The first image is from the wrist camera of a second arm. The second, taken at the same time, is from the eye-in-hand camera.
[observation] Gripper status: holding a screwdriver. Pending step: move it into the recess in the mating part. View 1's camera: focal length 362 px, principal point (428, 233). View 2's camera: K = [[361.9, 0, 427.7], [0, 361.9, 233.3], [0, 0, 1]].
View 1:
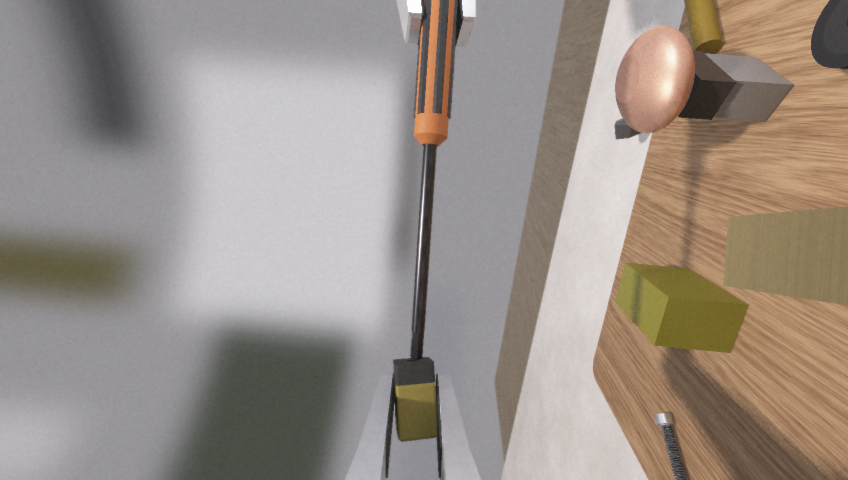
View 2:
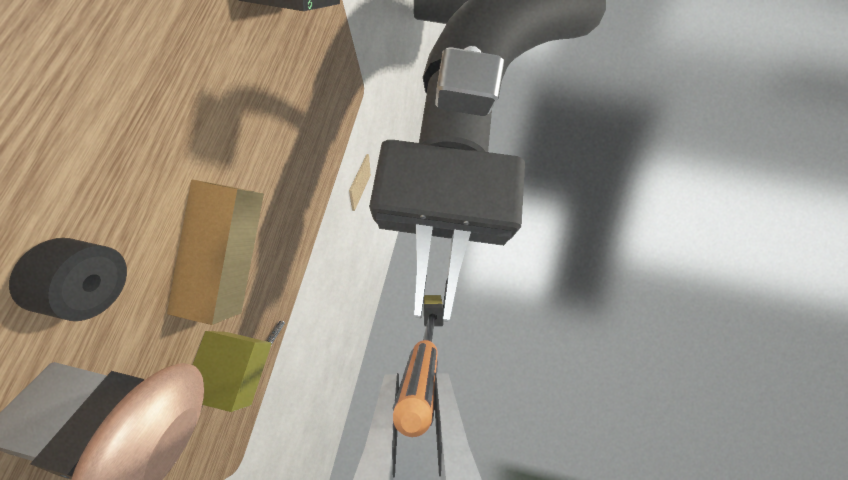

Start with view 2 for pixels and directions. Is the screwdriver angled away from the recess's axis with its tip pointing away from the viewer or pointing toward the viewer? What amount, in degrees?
Away, 14°
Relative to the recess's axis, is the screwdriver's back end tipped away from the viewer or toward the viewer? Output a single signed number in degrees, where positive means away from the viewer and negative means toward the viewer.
-14
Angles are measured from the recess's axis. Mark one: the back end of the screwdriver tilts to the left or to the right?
left
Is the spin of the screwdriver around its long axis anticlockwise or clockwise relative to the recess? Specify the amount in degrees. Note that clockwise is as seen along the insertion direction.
Hard to tell from this view: somewhere between 21° clockwise and 16° anticlockwise. A closer look or another angle would help.
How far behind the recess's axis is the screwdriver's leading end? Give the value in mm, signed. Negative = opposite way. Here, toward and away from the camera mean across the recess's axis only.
-1
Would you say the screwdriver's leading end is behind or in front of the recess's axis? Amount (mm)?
In front, 1 mm
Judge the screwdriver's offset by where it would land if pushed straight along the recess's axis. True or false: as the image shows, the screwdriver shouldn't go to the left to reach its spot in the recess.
True
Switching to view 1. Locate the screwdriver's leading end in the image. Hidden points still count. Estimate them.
(416, 357)
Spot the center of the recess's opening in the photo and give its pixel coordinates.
(412, 360)
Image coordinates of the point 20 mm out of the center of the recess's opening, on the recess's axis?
(410, 305)
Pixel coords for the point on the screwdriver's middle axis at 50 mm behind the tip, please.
(425, 223)
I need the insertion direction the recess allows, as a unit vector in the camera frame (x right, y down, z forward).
[0.06, 0.98, -0.20]
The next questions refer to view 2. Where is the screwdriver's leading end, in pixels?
(432, 316)
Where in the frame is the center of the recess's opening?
(433, 317)
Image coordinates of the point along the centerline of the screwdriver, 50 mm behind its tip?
(428, 335)
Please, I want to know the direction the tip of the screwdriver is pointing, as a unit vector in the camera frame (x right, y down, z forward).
[0.05, 0.01, 1.00]
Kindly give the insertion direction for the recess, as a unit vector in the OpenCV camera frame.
[-0.03, -0.22, 0.98]
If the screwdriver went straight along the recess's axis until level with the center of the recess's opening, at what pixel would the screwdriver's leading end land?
(432, 316)
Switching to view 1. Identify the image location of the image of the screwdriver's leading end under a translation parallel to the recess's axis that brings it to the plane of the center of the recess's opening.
(416, 360)
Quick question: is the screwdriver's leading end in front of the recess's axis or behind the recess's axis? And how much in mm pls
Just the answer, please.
In front, 1 mm
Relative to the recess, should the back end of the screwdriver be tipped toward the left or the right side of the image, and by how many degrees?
Toward the left side, 7 degrees
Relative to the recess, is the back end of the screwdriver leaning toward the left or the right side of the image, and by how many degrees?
Toward the right side, 7 degrees
